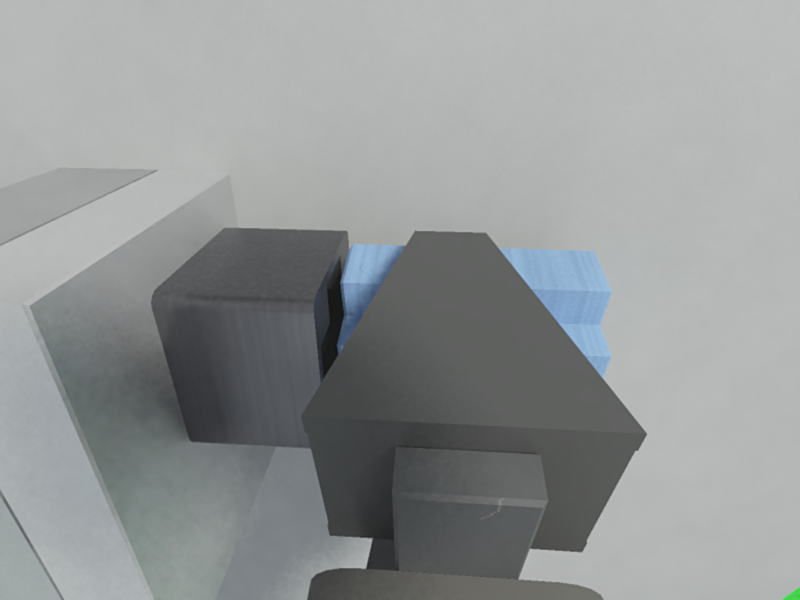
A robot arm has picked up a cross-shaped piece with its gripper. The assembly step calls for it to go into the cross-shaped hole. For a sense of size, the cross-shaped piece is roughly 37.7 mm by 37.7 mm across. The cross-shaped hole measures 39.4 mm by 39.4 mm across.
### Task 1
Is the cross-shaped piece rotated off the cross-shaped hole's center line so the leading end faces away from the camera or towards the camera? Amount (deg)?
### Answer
0°
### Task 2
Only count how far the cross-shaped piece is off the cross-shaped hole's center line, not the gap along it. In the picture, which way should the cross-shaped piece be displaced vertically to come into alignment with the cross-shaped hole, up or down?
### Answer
Down
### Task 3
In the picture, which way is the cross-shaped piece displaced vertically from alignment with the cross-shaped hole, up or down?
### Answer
Up
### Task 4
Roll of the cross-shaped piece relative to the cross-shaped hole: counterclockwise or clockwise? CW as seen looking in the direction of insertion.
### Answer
Counterclockwise
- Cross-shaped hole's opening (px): x=338, y=333
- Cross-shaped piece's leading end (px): x=351, y=317
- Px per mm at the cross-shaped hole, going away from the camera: 0.7
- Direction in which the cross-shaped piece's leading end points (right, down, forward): [-1.00, -0.04, 0.06]
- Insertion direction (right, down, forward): [-1.00, -0.04, 0.06]
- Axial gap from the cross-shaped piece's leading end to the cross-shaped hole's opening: 3.2 mm
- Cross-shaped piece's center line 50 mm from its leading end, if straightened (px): x=533, y=324
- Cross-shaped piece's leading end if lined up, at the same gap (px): x=349, y=334
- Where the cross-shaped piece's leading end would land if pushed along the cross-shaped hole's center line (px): x=339, y=317
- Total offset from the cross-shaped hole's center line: 4.7 mm
